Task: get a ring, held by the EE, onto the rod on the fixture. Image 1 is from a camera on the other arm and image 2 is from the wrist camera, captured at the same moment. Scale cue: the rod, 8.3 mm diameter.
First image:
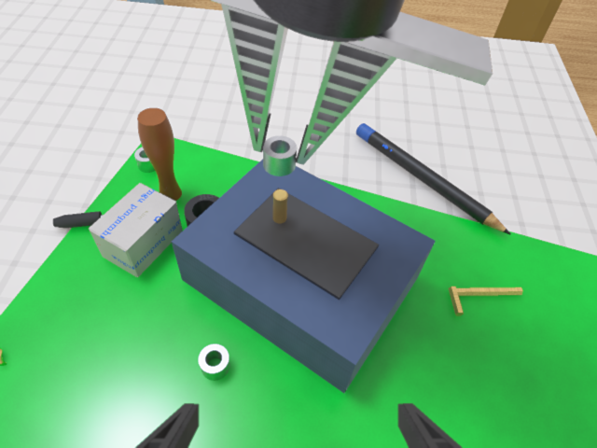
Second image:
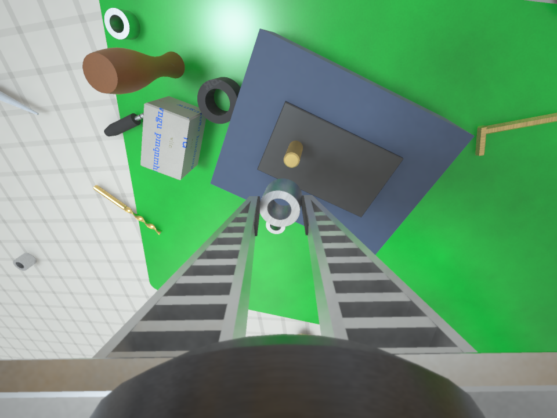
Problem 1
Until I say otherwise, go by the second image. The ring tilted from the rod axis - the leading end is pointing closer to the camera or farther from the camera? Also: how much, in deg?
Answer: 1 degree farther
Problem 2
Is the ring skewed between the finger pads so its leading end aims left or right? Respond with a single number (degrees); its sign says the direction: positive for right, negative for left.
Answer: 9
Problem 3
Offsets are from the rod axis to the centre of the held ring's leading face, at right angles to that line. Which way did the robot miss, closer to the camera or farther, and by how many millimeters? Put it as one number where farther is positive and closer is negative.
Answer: +5.5 mm
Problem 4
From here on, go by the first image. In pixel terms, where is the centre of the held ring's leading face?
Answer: (279,165)
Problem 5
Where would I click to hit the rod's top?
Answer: (280,194)
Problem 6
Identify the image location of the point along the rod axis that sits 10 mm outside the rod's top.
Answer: (281,181)
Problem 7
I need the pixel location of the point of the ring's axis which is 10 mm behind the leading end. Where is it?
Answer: (279,150)
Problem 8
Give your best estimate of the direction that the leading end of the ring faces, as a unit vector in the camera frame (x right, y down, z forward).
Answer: [-0.06, 0.63, 0.78]
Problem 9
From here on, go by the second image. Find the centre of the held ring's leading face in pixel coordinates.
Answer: (283,195)
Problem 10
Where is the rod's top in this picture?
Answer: (291,160)
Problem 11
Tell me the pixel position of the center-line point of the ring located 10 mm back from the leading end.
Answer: (280,206)
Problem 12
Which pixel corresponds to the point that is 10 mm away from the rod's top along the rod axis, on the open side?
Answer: (288,167)
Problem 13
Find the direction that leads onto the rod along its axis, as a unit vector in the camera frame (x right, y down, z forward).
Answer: [0.16, -0.50, 0.85]
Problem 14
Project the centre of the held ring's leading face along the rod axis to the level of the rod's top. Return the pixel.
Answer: (291,171)
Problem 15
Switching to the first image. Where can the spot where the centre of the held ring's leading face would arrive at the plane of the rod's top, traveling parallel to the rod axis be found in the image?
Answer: (278,201)
